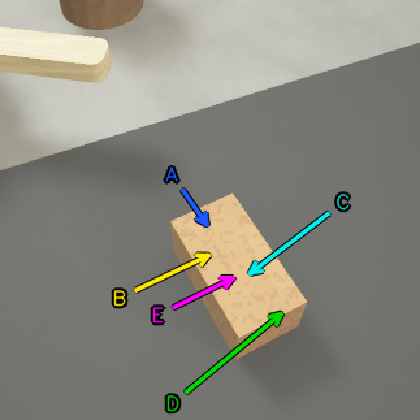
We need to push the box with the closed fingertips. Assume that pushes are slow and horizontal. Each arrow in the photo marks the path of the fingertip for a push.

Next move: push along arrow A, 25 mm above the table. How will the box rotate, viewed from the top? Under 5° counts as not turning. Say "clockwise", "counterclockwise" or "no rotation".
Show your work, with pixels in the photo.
The push goes from (183, 190) to (206, 224).
In the photo, it goes mostly down.
The center of mass is at (234, 273). Projected to the push's height, it's at (235, 265).
The push's line passes through the center of mass.
Pushing down, through the center of mass, slides it with almost no turn.
Answer: no rotation
